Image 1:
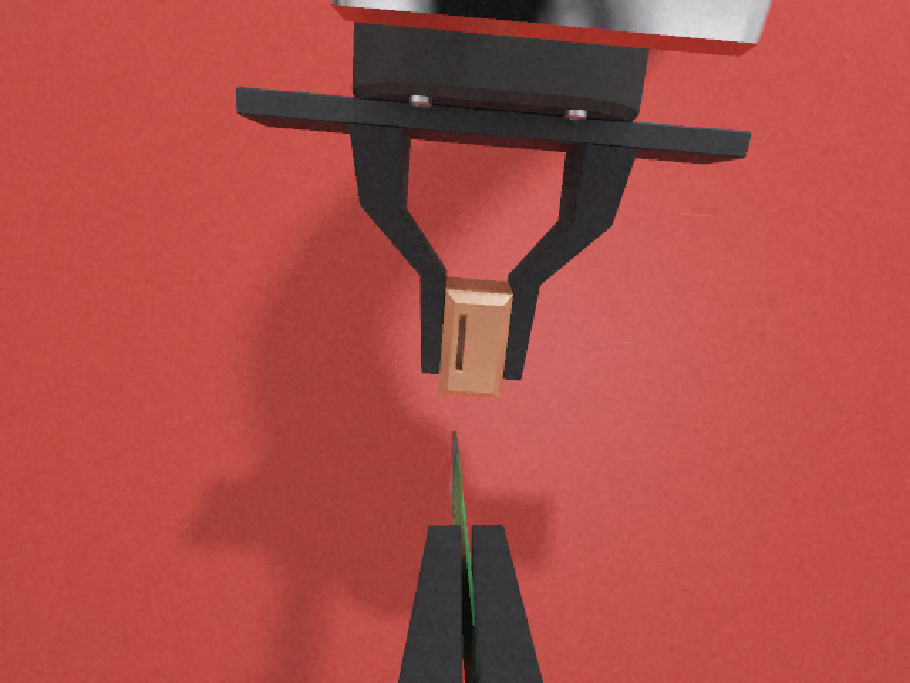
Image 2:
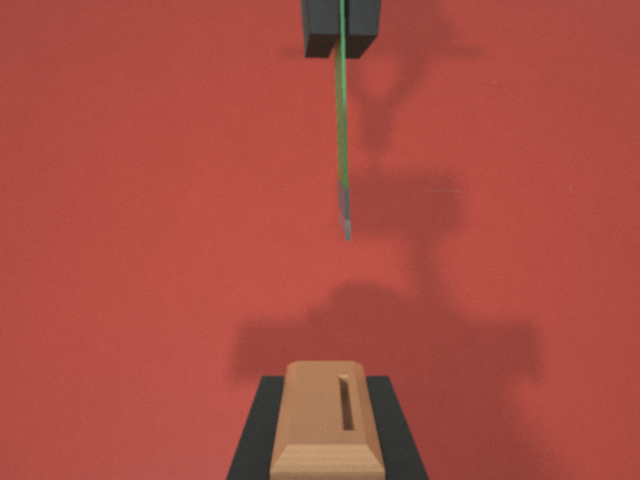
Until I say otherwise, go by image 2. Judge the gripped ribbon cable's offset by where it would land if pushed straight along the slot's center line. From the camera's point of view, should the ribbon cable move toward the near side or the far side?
Toward the near side.
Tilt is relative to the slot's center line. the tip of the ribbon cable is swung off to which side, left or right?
right
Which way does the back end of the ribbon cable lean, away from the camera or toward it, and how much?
Toward the camera, 5 degrees.
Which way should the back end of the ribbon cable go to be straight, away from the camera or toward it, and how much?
Away from the camera, 5 degrees.
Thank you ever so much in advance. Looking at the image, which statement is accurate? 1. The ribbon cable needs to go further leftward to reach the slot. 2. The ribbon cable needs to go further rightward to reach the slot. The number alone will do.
2
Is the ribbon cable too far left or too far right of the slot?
left
